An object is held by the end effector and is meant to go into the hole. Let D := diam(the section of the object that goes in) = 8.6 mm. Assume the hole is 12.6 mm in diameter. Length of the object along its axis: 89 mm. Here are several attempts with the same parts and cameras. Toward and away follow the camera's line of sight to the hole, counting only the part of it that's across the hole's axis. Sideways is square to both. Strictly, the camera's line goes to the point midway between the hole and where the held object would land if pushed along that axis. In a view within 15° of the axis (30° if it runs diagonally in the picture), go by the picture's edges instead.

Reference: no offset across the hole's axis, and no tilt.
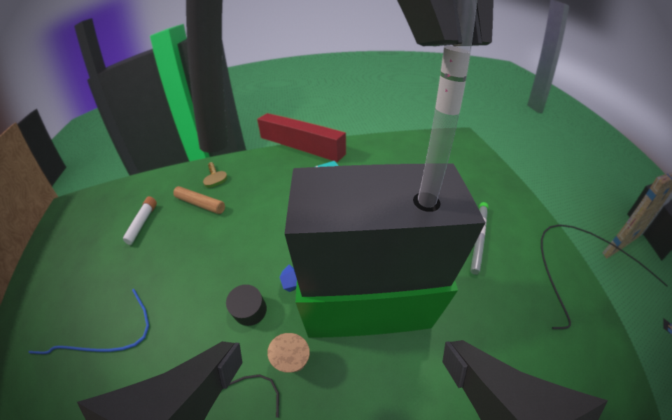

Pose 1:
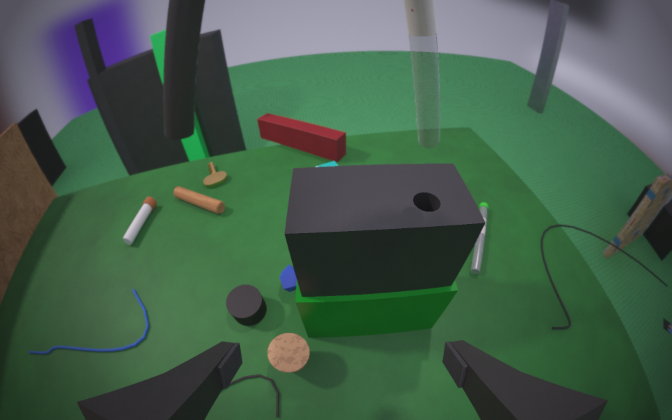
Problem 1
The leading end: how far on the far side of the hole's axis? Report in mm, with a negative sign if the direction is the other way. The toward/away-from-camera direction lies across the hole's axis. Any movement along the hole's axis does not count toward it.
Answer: 4
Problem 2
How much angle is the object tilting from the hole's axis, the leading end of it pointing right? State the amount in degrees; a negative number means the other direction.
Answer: 9
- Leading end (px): (428, 141)
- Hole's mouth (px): (426, 201)
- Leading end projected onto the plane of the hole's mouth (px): (418, 194)

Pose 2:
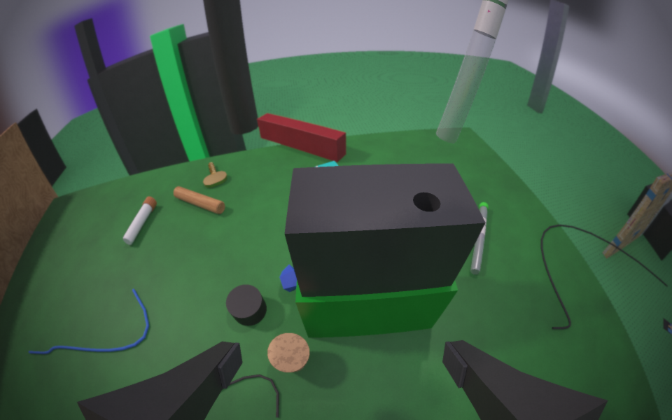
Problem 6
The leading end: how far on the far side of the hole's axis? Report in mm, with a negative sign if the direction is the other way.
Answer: 6
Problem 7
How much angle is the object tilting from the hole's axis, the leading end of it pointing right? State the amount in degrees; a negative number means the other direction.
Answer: -10
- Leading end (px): (445, 138)
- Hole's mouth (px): (426, 201)
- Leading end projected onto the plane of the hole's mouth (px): (432, 194)

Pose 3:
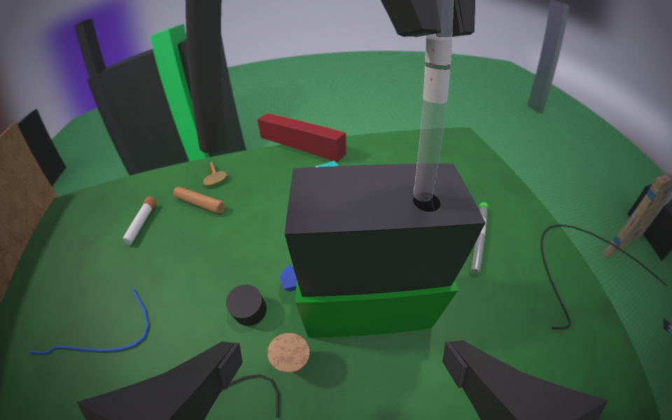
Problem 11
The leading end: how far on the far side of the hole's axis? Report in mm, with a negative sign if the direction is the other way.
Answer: 0
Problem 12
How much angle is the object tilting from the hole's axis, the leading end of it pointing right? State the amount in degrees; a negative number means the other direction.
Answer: 3
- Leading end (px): (422, 196)
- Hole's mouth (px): (426, 201)
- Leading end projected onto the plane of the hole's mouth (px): (421, 199)

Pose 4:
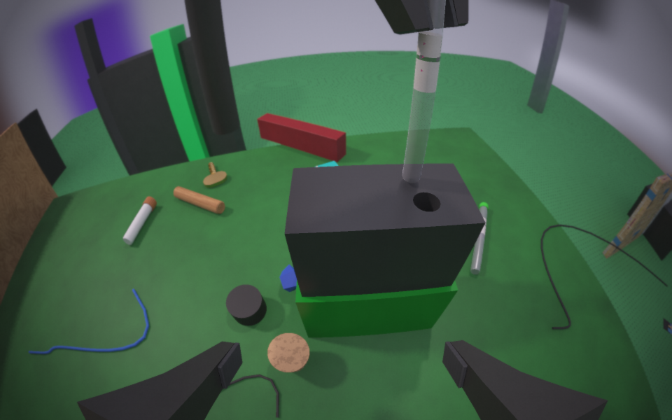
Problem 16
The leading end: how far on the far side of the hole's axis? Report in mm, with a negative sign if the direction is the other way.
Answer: 11
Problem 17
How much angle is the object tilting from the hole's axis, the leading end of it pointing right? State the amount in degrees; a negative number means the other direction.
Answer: 0
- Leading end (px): (410, 177)
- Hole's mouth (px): (426, 201)
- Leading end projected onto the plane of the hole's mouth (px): (410, 181)

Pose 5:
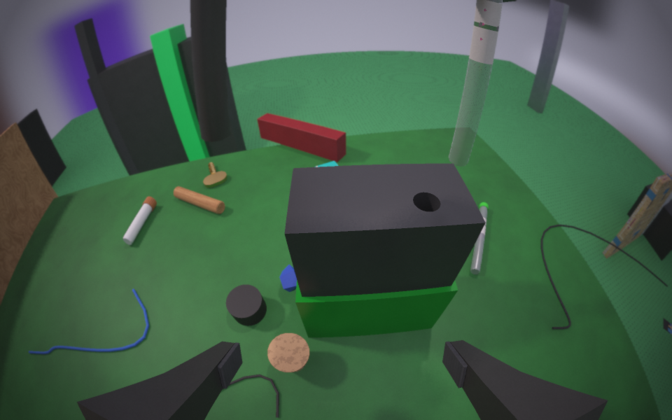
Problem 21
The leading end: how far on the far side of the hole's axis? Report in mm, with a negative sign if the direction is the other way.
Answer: 10
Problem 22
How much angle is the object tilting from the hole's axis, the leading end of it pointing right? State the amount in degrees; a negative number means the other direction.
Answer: 0
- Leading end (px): (457, 161)
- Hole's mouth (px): (426, 201)
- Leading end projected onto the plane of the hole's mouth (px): (448, 193)

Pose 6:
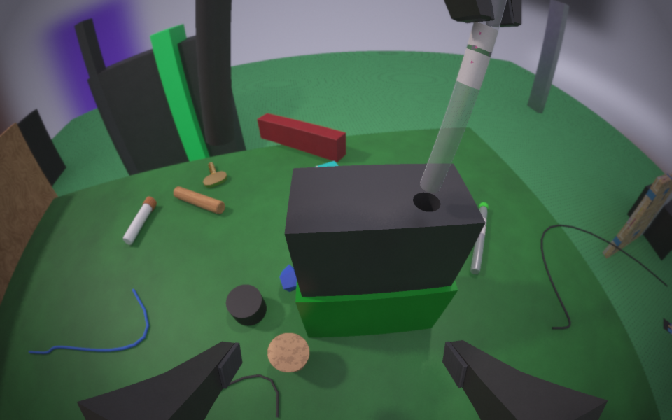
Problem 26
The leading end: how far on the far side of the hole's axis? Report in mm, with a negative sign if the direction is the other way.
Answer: -4
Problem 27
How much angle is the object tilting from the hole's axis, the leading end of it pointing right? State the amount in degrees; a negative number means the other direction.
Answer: -8
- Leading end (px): (429, 187)
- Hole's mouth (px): (426, 201)
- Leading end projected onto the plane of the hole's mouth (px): (424, 207)

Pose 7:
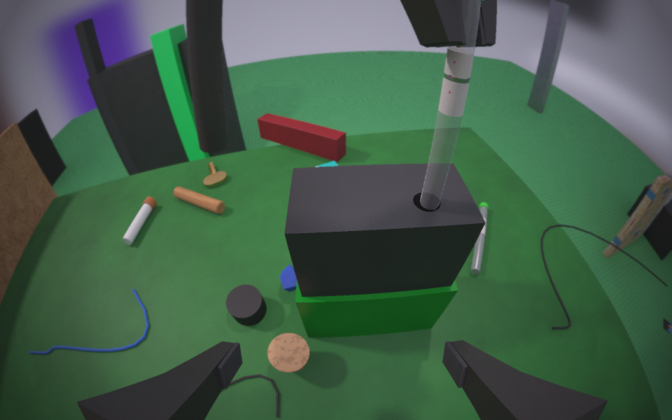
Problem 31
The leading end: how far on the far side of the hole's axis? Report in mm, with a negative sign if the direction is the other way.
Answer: -1
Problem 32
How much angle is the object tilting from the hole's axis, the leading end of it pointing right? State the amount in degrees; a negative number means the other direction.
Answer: 0
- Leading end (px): (429, 203)
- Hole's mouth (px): (426, 201)
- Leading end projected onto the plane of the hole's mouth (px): (429, 203)
